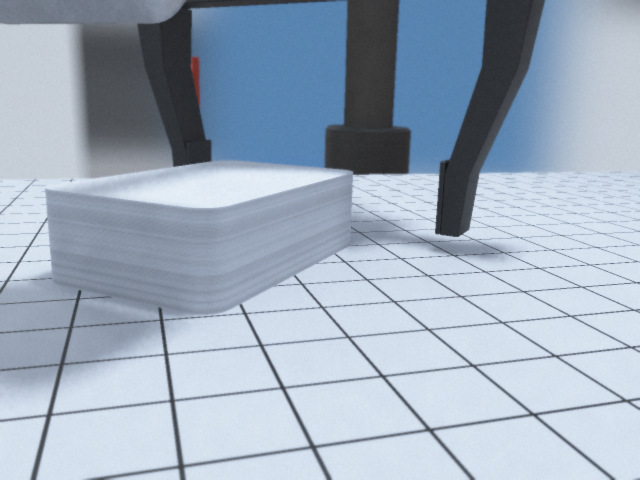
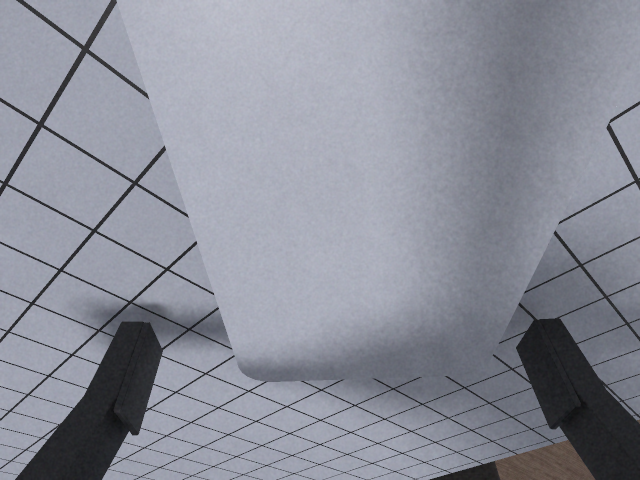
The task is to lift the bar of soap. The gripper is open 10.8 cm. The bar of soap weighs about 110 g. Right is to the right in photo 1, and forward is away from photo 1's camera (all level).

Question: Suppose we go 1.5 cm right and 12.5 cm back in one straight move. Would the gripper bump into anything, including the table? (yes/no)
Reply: yes
